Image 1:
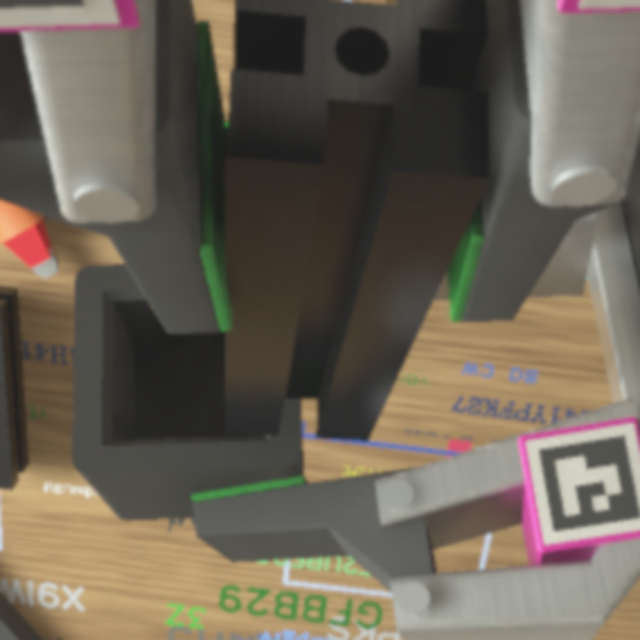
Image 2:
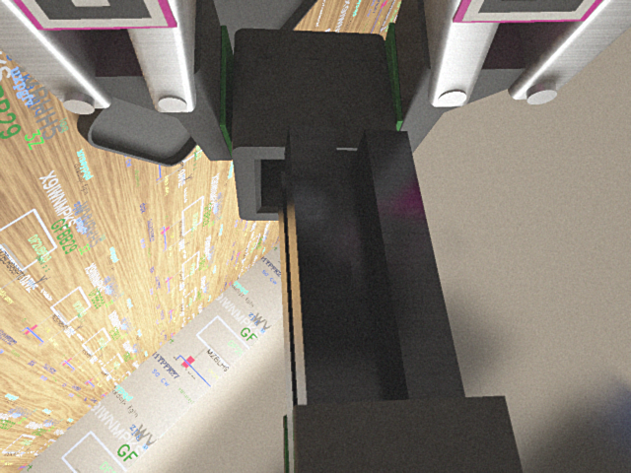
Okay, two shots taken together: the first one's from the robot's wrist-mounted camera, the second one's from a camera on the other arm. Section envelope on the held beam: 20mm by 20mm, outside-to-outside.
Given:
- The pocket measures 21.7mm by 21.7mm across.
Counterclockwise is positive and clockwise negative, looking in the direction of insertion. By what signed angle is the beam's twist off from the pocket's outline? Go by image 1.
-4°
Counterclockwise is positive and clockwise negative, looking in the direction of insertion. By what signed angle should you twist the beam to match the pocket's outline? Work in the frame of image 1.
+4°
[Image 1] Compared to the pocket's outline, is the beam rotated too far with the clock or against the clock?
with
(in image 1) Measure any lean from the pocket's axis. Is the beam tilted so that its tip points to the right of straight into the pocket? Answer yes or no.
no
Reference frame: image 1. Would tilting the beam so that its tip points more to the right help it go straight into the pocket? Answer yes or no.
yes
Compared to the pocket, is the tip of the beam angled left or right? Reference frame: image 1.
Left.
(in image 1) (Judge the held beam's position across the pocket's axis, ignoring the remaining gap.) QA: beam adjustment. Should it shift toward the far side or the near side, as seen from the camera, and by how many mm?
Far side, 6 mm
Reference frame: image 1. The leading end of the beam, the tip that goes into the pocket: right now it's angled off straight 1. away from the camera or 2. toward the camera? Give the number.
1
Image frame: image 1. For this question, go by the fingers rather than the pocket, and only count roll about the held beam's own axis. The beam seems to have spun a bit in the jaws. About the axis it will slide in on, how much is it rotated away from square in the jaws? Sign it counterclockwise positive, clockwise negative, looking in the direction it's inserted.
-4°
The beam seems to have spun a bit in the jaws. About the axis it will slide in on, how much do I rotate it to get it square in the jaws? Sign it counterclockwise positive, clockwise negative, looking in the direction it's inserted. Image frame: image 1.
4°
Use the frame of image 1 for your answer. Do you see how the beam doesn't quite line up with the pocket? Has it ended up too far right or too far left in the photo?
It's ended up too far right.
